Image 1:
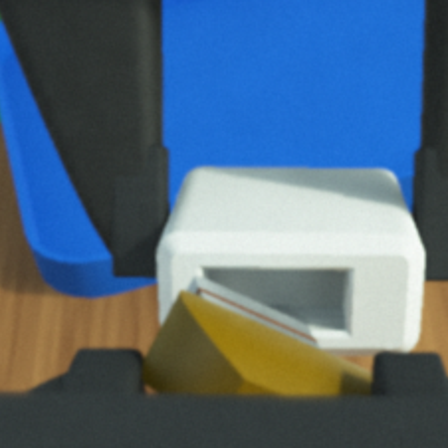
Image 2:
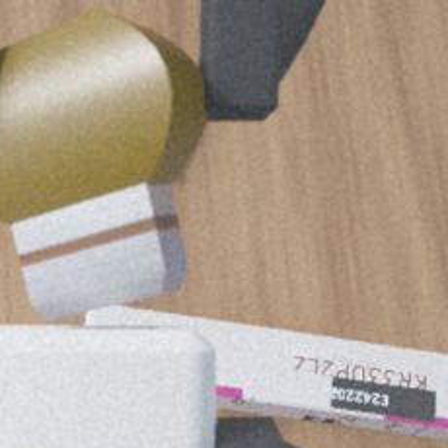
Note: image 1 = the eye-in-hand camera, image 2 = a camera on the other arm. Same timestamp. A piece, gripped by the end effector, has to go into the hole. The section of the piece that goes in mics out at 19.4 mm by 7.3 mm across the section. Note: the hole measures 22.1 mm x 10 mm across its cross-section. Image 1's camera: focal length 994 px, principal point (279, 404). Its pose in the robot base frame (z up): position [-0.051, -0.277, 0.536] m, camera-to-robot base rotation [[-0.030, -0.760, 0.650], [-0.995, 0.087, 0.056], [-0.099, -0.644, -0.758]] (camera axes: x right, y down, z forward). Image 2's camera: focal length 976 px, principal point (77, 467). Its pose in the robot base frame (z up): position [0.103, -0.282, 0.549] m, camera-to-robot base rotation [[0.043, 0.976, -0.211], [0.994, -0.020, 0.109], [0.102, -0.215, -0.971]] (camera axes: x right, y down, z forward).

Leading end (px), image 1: (237, 315)
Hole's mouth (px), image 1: (275, 302)
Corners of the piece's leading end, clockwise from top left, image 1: (197, 275), (293, 318), (274, 352), (178, 311)
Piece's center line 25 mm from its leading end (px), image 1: (273, 389)
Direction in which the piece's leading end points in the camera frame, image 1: [-0.22, -0.46, 0.86]
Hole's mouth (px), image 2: (68, 327)
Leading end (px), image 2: (113, 305)
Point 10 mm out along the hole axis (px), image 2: (68, 247)
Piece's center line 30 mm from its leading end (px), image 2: (57, 65)
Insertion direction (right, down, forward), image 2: [0.00, 0.98, 0.18]
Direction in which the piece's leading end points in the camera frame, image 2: [0.23, 0.96, 0.16]
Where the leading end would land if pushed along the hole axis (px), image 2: (112, 327)
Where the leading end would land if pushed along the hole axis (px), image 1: (237, 308)
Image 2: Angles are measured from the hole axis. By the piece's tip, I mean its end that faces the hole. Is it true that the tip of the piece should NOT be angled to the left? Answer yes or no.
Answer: no
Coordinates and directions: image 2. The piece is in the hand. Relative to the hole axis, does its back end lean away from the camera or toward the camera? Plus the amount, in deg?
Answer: Away, 1 deg
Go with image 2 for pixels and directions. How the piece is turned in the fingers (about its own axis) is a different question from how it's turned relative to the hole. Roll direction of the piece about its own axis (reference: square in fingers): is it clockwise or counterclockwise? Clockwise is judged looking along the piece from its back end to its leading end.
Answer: Clockwise
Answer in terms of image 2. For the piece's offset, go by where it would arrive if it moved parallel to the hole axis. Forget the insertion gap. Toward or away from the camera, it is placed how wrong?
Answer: Too far away from the camera
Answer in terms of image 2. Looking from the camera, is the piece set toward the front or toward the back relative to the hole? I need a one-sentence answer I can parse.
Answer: It is set toward the back.
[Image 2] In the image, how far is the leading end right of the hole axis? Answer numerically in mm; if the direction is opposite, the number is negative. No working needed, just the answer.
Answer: 6
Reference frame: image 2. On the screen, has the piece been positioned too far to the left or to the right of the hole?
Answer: It has been positioned too far to the right.
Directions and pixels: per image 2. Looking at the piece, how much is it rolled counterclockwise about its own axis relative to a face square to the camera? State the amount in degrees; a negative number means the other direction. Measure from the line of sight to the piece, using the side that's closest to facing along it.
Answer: -27
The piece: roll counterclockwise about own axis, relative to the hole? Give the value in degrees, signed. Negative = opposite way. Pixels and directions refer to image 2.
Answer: -29
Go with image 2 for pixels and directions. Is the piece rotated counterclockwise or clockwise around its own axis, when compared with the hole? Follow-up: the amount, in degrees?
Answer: Clockwise, 29 deg
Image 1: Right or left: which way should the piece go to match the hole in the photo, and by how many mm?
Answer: Right, 6 mm
